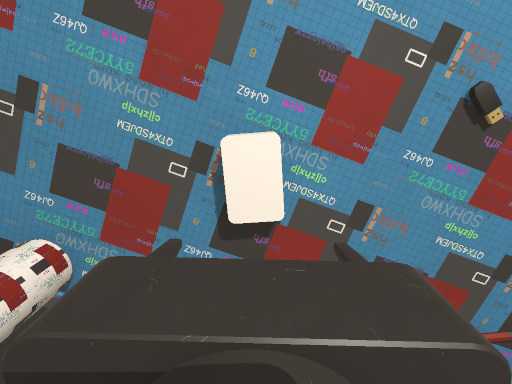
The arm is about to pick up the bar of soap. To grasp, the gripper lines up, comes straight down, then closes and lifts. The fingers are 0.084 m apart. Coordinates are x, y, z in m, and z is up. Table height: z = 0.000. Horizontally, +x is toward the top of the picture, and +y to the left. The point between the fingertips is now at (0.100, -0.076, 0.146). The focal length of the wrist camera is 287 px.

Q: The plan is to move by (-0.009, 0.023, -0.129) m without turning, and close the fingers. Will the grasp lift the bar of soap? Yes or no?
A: No
